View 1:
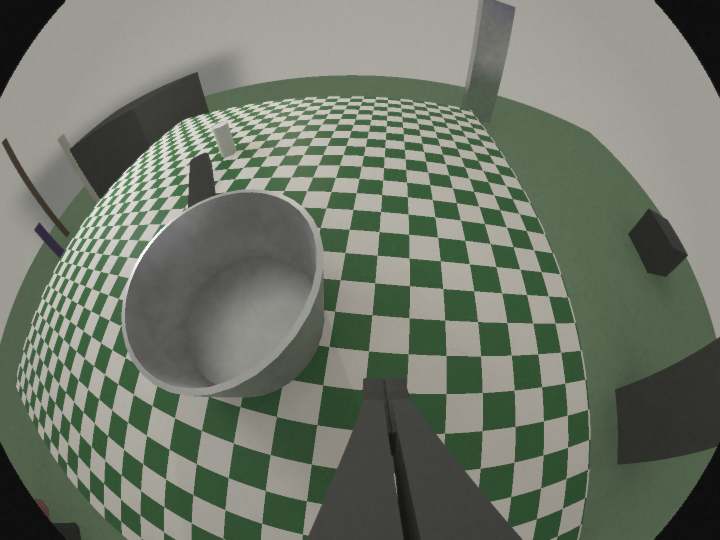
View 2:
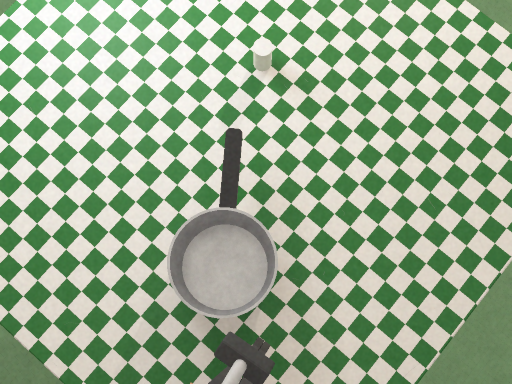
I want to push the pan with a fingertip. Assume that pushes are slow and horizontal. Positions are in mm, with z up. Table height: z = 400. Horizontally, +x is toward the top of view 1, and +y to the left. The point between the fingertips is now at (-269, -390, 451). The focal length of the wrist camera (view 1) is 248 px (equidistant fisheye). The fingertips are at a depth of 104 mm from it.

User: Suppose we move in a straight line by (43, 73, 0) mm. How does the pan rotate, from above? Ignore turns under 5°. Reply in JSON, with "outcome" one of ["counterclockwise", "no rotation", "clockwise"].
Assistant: {"outcome": "no rotation"}
